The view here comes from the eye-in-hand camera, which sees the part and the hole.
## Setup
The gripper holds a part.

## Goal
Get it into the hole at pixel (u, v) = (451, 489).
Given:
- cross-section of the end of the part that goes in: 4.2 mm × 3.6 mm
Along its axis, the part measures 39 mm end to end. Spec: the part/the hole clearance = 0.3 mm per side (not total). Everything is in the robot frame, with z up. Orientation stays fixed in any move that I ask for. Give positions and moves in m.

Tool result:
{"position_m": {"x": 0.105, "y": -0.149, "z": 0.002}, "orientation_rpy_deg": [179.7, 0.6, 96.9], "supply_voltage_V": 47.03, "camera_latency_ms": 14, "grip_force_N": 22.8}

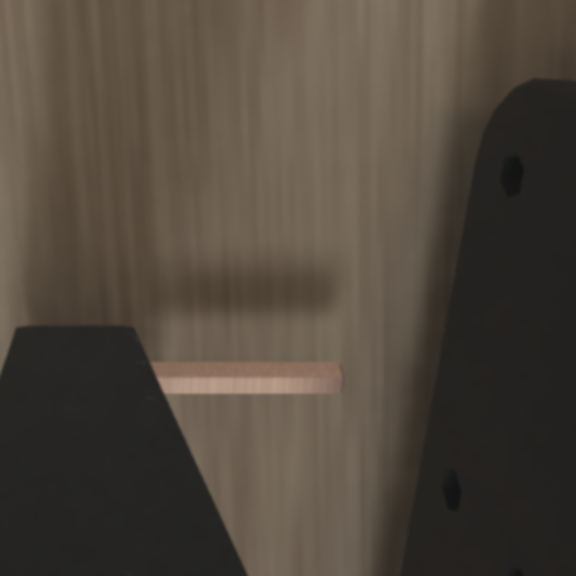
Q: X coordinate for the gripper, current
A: 0.105

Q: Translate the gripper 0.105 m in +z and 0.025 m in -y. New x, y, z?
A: {"x": 0.105, "y": -0.174, "z": 0.107}
